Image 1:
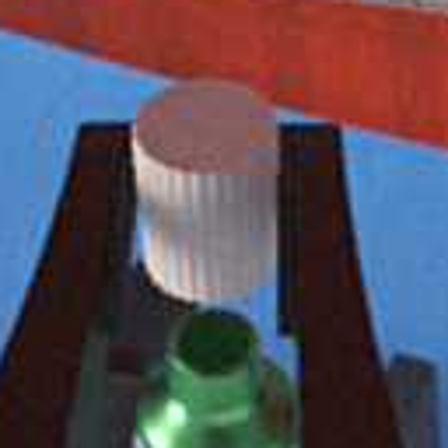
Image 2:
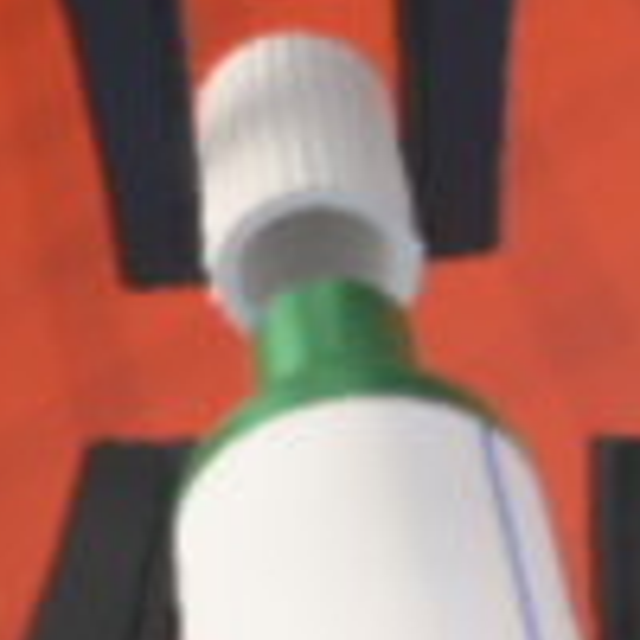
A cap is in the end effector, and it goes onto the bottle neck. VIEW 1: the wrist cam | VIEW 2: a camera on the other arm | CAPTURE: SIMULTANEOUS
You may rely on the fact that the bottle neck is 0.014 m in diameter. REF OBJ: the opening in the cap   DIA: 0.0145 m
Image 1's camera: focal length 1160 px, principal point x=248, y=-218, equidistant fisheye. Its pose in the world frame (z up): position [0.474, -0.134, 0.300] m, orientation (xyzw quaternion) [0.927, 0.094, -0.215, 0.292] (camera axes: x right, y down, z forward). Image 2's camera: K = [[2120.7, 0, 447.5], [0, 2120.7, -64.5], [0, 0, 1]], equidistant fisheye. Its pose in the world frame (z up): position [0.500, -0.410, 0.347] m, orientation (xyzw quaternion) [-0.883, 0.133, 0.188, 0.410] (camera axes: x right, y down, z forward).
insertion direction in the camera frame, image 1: [0.01, 0.90, 0.43]
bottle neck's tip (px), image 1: x=213, y=341
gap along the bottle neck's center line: 15.6 mm
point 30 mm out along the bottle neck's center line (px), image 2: x=299, y=139
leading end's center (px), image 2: x=316, y=271
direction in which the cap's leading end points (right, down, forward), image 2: [0.14, 0.47, -0.87]
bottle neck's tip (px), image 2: x=330, y=342

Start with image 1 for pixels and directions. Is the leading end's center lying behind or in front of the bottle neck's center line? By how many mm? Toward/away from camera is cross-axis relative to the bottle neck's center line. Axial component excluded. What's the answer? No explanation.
behind, 4.6 mm
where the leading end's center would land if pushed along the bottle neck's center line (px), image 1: x=214, y=318
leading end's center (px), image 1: x=211, y=253
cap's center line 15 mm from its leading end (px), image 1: x=207, y=182
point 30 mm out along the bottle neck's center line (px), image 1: x=206, y=210
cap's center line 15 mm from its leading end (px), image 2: x=301, y=176
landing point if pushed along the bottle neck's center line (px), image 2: x=333, y=384

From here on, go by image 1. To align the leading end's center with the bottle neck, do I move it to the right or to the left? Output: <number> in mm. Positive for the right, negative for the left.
-0.4

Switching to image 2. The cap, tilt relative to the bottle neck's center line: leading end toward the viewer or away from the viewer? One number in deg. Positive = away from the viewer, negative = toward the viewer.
-1
